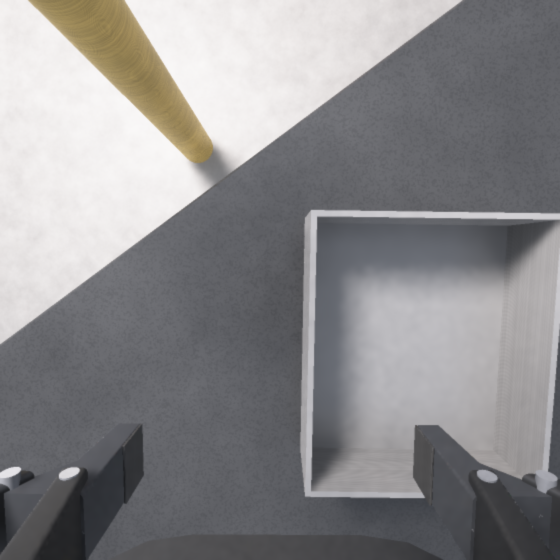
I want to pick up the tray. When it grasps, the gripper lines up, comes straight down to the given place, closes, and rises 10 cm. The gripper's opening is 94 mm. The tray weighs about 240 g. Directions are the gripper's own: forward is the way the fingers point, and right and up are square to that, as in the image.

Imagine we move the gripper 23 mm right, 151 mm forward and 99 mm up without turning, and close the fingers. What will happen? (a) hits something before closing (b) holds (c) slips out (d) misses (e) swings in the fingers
a

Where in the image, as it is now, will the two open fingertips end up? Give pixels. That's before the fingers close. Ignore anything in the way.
[248, 211] and [373, 211]

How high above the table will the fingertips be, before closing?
29 mm
